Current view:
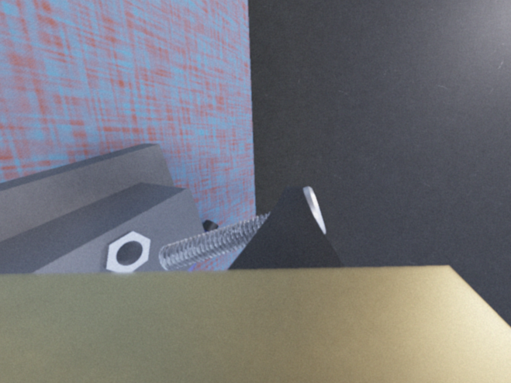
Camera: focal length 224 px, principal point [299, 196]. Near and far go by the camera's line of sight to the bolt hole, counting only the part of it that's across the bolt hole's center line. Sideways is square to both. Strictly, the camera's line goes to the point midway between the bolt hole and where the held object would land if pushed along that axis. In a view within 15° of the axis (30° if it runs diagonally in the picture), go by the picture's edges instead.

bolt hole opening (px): [130, 253]
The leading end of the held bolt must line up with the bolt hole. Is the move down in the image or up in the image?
down
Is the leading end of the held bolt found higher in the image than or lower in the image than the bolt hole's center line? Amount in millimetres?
higher, 4 mm
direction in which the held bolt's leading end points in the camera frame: [-0.95, 0.31, 0.03]
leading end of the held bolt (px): [167, 258]
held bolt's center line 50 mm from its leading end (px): [246, 233]
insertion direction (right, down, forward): [-0.92, -0.11, 0.36]
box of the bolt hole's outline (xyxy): [115, 240, 143, 265]
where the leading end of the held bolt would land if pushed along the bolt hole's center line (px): [128, 246]
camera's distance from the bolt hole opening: 19.2 cm
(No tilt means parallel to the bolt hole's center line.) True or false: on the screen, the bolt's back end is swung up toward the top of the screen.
True
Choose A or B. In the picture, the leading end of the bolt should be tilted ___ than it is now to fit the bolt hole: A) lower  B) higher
B
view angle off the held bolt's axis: 56 degrees
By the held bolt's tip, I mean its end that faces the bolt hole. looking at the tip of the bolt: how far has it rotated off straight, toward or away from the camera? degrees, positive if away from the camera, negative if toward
-6°
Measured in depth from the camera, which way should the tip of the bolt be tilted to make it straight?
Away from the camera
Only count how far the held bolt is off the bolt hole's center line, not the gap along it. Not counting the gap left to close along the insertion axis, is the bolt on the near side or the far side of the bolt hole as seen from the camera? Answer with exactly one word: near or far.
near
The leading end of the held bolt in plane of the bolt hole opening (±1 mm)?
no
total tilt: 31 degrees
